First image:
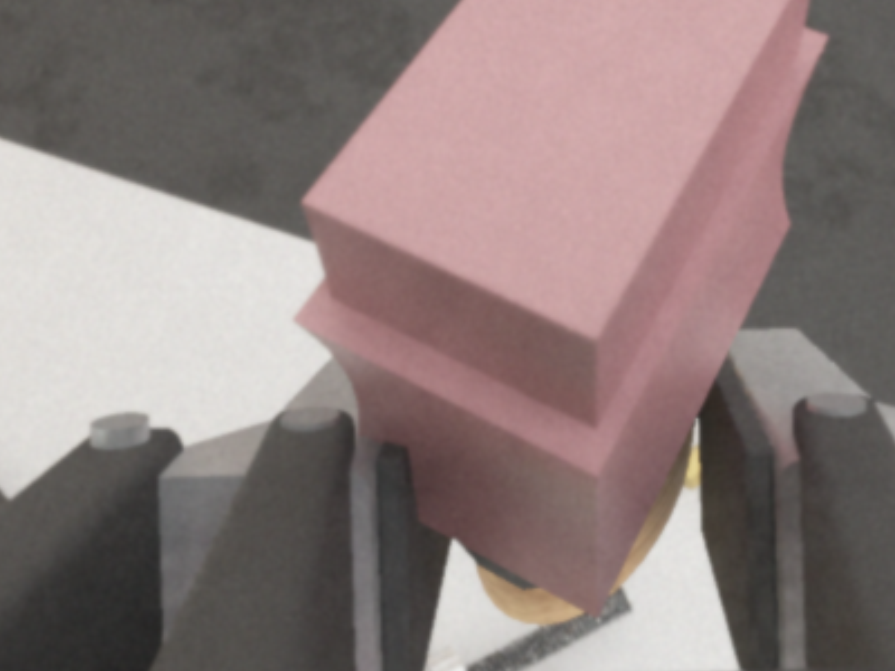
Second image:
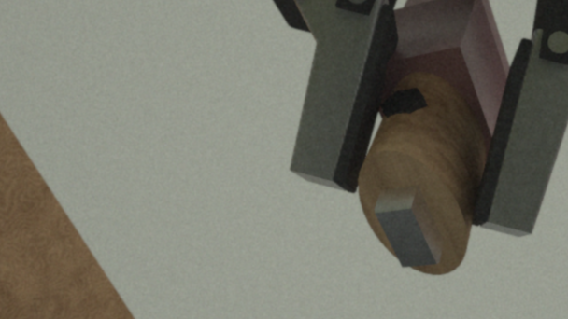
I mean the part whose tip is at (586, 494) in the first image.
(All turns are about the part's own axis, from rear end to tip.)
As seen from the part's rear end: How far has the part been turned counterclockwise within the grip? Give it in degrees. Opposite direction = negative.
-29.3

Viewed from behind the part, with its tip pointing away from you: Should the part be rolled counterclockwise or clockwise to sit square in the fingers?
Counterclockwise

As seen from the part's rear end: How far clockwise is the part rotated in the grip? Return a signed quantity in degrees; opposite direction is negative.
29.3
